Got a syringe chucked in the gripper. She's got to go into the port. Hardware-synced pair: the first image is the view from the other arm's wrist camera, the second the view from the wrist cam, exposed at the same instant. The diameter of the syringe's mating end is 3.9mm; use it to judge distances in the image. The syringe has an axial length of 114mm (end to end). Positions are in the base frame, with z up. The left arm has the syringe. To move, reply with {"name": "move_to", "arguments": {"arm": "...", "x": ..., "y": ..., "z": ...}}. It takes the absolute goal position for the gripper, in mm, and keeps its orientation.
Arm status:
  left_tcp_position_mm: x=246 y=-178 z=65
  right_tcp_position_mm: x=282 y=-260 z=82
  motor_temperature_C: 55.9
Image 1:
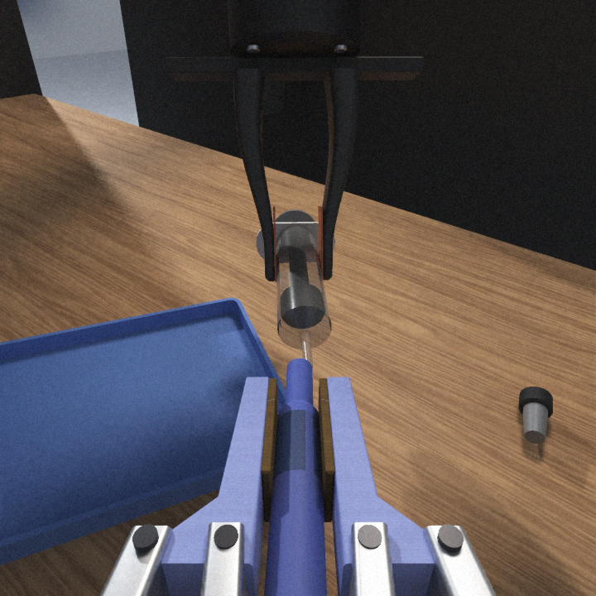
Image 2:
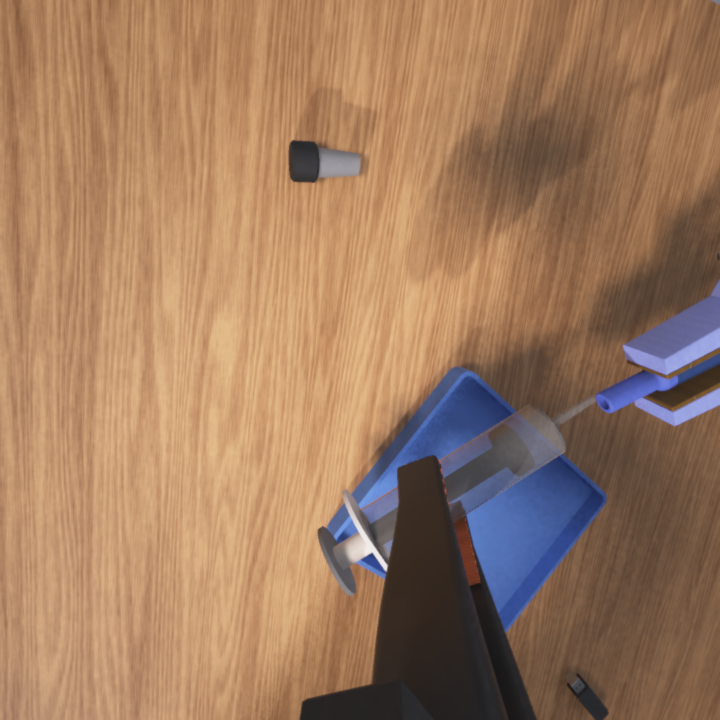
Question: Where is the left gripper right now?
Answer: x=246 y=-178 z=65

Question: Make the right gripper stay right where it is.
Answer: {"name": "move_to", "arguments": {"arm": "right", "x": 282, "y": -260, "z": 82}}
